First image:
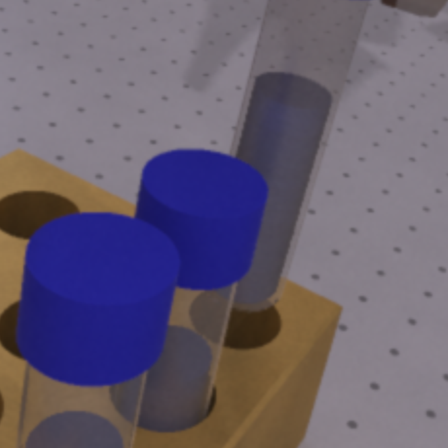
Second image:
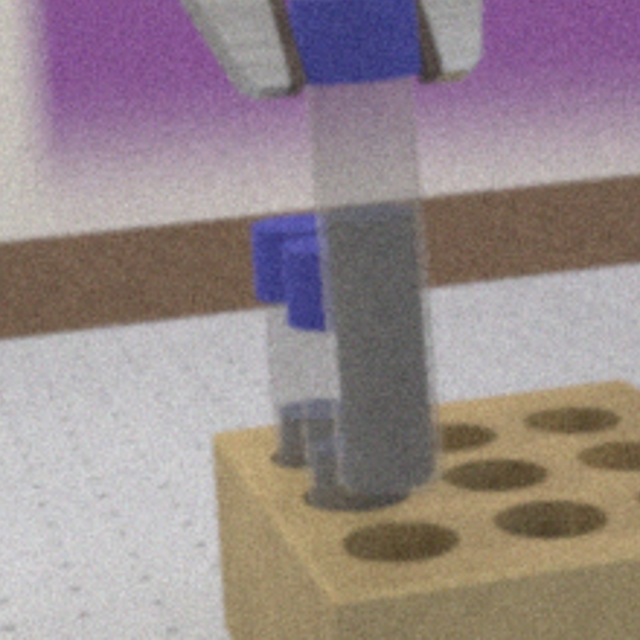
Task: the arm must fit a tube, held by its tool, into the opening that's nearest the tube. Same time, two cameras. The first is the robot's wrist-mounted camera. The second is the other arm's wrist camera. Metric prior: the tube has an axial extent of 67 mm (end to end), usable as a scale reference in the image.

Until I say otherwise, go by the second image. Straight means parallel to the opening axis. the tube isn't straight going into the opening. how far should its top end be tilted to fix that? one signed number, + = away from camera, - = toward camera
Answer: +2°
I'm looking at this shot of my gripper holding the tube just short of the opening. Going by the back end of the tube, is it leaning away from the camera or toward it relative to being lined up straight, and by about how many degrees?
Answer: Toward the camera, 2°
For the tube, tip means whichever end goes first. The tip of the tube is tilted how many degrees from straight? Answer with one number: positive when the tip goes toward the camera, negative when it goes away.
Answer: -2°
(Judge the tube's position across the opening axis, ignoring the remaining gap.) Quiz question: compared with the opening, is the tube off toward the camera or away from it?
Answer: Away from it
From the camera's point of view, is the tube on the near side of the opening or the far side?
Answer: The far side.
